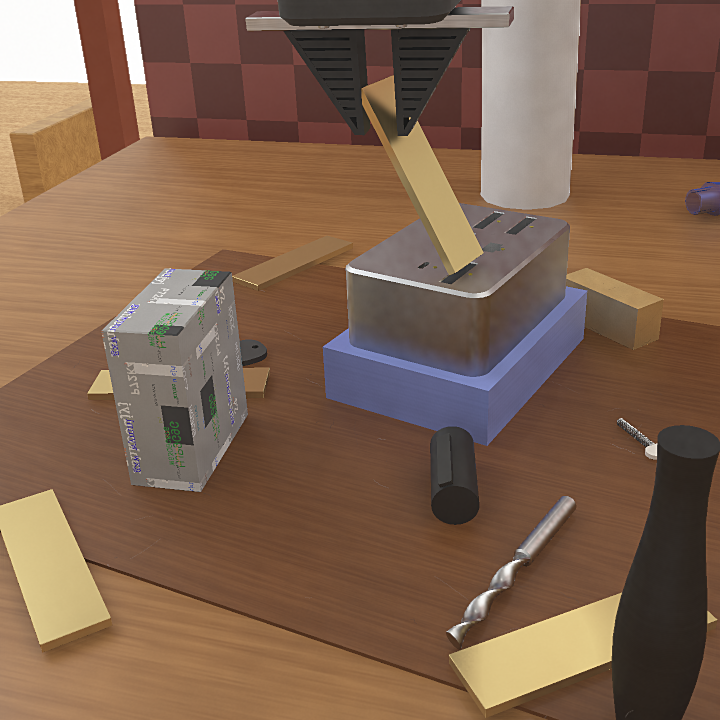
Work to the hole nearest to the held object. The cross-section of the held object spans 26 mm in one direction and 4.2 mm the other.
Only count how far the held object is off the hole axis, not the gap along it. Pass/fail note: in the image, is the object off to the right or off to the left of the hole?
Off to the right
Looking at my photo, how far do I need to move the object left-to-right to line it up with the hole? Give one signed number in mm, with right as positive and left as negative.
-3.7 mm
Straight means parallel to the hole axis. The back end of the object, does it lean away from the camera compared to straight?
Yes
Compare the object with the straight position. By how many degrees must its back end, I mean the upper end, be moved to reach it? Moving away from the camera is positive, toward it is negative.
-15°
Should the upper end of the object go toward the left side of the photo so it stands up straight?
No
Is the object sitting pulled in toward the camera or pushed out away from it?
Pushed out away from the camera, 3.7 mm.
